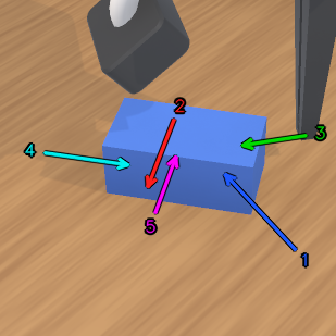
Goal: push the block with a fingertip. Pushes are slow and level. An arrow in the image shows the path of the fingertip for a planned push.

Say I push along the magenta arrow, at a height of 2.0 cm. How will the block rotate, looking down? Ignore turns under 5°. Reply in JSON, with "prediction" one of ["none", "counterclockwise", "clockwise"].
{"prediction": "clockwise"}
